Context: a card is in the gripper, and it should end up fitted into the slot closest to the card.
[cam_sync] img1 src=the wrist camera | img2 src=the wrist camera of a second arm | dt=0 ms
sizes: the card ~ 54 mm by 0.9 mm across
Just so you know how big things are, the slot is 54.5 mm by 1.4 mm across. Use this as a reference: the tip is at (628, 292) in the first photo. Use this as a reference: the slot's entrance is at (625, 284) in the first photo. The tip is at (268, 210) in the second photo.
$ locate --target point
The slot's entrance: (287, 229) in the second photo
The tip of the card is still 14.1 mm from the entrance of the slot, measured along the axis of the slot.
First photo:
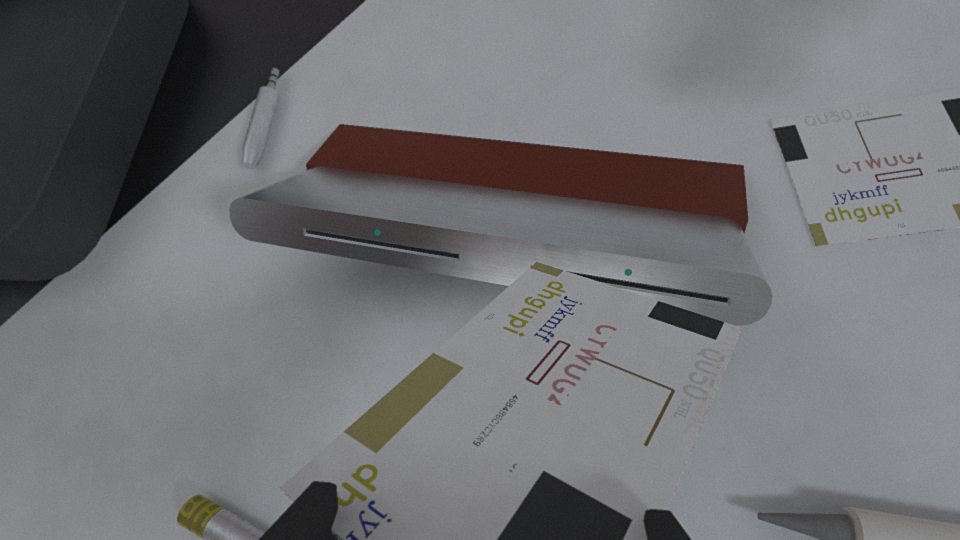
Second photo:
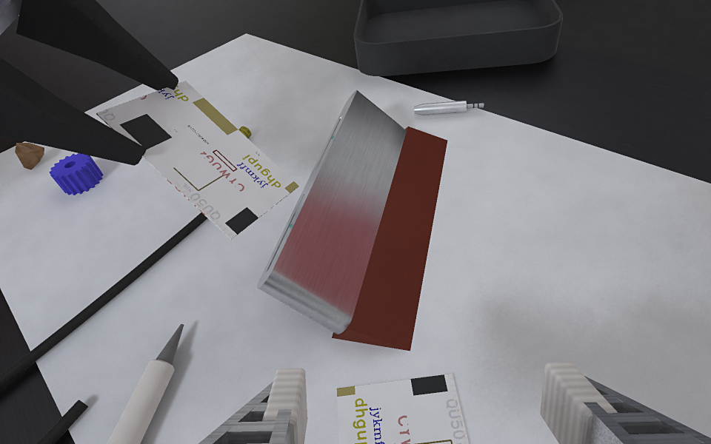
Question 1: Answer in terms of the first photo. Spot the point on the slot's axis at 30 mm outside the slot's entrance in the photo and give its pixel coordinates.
(621, 340)
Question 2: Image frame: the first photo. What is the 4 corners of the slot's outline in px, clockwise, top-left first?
(535, 268), (725, 298), (723, 303), (535, 272)
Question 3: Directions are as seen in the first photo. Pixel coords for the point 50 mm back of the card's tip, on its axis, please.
(529, 419)
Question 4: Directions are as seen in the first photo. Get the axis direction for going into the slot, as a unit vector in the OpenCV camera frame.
[0.29, -0.41, 0.86]
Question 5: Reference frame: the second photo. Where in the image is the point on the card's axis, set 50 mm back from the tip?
(196, 143)
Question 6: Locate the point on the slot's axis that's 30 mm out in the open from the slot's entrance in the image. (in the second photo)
(237, 197)
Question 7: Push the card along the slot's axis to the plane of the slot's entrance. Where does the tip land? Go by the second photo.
(291, 225)
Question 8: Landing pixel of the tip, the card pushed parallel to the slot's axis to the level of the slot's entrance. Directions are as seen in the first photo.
(630, 269)
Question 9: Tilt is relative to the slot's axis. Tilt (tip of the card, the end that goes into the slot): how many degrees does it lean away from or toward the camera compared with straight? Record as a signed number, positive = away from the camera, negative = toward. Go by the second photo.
-17°
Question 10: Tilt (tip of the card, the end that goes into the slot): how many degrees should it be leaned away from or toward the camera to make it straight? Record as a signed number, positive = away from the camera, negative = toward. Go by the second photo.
17°
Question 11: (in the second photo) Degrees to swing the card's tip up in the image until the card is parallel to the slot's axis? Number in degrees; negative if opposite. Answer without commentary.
+10
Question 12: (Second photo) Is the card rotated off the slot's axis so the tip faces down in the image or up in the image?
down
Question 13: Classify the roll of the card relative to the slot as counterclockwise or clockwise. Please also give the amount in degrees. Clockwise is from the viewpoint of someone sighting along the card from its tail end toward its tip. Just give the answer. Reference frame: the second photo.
counterclockwise, 1°
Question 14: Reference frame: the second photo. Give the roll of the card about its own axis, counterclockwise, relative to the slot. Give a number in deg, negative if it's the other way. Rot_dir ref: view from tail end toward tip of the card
+1
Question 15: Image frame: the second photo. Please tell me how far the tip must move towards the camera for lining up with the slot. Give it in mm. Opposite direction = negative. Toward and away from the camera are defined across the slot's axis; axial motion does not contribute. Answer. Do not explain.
-4.1
